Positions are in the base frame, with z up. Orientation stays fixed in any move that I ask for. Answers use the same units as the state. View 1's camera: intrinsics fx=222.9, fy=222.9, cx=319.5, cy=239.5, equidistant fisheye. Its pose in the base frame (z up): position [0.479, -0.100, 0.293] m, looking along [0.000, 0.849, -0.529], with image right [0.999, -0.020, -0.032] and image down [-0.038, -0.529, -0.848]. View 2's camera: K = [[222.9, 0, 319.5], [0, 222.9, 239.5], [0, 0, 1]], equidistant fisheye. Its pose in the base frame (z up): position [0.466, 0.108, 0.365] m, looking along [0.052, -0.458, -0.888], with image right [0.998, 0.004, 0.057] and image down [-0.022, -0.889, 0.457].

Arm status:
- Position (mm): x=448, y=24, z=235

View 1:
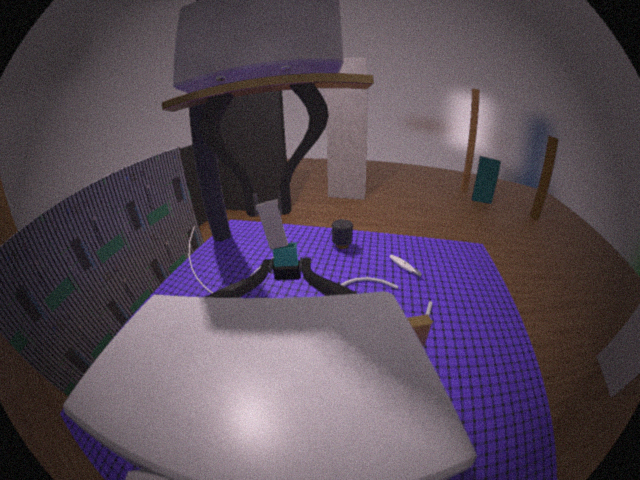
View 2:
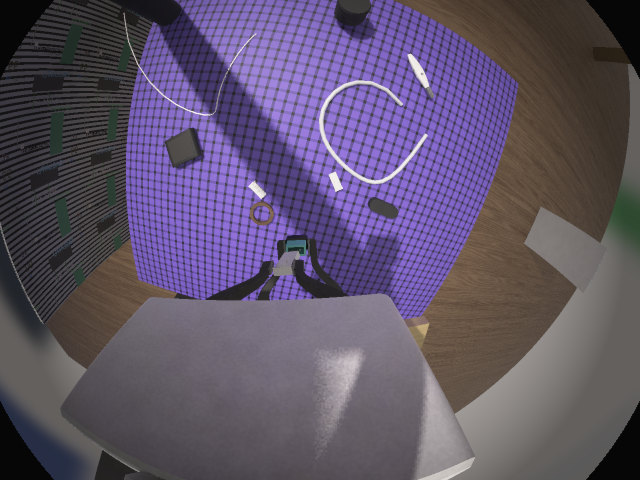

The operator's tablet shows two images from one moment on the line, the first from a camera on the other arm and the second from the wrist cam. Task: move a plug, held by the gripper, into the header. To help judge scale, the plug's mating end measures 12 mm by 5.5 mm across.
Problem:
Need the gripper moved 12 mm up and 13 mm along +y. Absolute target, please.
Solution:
x=448, y=37, z=247
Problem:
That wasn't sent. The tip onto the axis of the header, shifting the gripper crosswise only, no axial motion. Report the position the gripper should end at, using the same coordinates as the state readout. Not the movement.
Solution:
x=451, y=27, z=235
